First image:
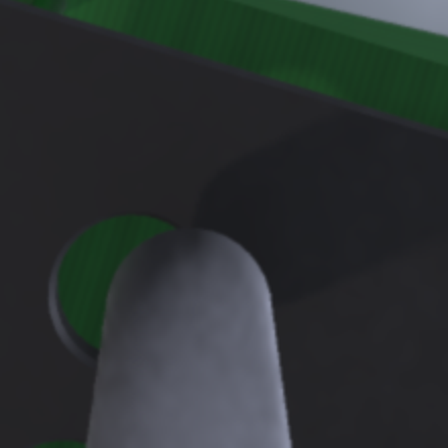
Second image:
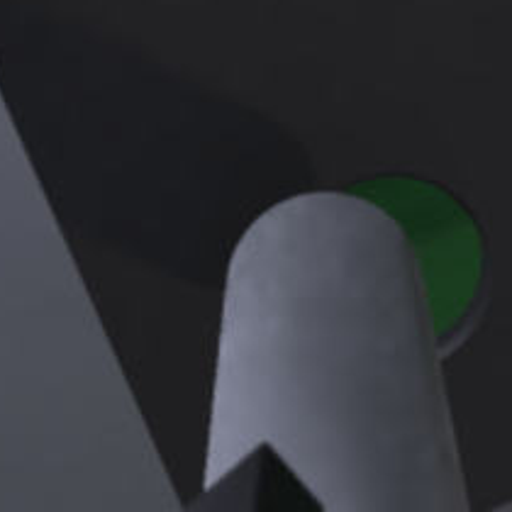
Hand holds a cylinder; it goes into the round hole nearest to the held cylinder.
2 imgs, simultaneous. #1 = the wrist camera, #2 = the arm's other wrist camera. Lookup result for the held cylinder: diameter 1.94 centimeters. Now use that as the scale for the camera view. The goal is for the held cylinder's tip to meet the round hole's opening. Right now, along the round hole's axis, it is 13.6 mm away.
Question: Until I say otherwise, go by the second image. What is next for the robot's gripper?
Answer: Move the cylinder 7.1 mm to the right and 3.8 mm away from the viewer. Then push it straight in.
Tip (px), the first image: (188, 310)
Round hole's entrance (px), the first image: (132, 294)
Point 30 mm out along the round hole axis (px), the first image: (120, 408)
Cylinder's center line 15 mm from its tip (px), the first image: (188, 367)
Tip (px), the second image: (325, 290)
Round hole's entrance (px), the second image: (393, 271)
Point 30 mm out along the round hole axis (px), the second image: (412, 395)
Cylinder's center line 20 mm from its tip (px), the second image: (329, 377)
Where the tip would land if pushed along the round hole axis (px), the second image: (323, 242)
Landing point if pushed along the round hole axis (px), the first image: (188, 266)
